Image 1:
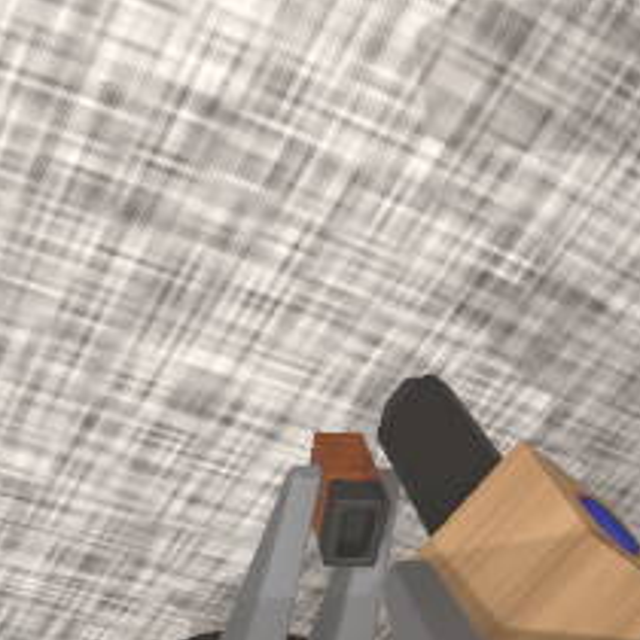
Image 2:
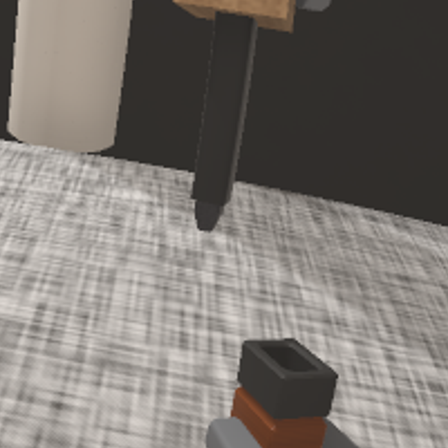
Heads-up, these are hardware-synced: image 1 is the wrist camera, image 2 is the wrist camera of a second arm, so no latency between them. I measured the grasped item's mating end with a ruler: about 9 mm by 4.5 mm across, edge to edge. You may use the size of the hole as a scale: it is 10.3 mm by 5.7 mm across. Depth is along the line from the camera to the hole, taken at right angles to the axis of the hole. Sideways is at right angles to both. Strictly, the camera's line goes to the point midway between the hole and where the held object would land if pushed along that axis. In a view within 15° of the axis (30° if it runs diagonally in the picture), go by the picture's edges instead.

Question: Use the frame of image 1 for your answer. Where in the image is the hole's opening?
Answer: [356, 535]
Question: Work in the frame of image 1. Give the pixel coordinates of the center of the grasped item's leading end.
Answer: [401, 394]
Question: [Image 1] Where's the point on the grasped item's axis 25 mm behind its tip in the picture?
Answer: [462, 489]
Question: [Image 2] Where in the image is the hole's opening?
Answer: [289, 355]
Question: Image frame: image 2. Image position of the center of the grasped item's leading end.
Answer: [205, 228]
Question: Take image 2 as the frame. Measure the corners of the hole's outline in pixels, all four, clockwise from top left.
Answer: [258, 343], [290, 342], [322, 368], [289, 370]
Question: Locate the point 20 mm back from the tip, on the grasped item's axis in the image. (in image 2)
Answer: [224, 117]
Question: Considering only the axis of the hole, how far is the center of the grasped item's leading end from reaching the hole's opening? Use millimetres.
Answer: 10.7 mm
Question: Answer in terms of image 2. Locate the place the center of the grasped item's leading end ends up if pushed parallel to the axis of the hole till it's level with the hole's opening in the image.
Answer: [199, 286]
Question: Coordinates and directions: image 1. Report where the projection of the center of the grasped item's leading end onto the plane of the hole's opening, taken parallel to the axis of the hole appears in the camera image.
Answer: [384, 360]
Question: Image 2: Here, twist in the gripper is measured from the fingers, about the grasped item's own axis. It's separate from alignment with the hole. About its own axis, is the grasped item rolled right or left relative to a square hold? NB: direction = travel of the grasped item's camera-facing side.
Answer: Left
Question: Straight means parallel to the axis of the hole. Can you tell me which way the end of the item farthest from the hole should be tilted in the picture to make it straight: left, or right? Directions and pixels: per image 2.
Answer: Left
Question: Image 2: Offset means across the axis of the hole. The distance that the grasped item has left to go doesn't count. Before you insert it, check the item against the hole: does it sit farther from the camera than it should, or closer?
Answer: Farther
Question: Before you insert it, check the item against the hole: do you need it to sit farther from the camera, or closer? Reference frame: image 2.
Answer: Closer
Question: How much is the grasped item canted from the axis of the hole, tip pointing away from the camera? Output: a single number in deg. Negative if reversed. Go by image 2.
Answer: -2
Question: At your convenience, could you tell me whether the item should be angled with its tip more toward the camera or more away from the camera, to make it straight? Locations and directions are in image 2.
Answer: Away
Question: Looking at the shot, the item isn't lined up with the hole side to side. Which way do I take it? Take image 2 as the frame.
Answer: Right
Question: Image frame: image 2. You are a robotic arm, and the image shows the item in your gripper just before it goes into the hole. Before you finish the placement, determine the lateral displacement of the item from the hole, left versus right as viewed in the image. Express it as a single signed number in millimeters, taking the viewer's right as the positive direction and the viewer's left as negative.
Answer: -16.5 mm
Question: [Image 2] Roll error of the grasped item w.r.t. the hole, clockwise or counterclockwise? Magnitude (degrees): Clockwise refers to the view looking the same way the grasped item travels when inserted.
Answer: 32 degrees clockwise
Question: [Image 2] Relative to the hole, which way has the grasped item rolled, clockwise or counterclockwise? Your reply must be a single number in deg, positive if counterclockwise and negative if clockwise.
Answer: -32
